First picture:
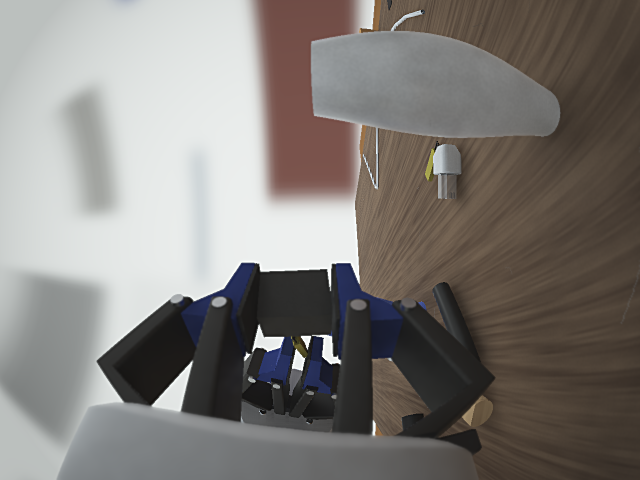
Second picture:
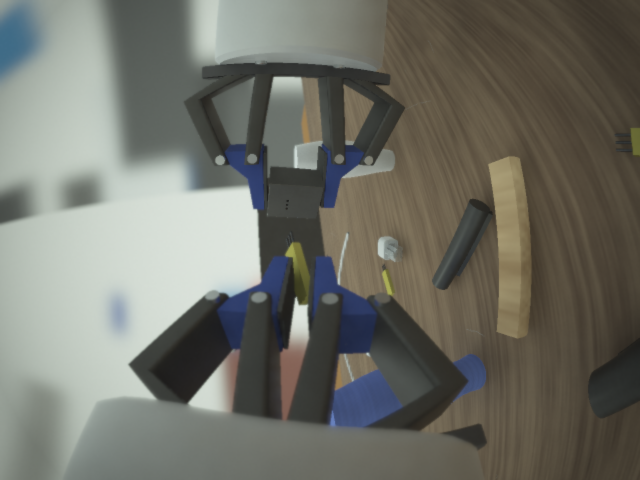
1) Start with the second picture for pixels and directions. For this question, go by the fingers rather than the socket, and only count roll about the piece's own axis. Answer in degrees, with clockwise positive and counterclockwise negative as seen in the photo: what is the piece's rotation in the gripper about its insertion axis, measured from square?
+28°

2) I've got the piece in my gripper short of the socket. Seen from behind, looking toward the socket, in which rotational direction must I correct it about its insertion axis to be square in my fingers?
Counter-clockwise

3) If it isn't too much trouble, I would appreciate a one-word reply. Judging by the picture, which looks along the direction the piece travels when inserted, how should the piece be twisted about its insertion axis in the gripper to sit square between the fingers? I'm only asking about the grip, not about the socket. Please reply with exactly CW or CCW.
CCW

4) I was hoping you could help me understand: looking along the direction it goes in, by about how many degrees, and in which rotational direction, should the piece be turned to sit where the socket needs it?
14° counterclockwise

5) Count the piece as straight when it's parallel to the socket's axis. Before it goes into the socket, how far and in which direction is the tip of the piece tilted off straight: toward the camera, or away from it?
7° toward the camera

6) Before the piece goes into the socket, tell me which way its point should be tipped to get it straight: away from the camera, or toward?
Away

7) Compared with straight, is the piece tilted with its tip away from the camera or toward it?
It's tilted with its tip toward the camera.

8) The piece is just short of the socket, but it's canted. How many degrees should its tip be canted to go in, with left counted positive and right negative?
-9°
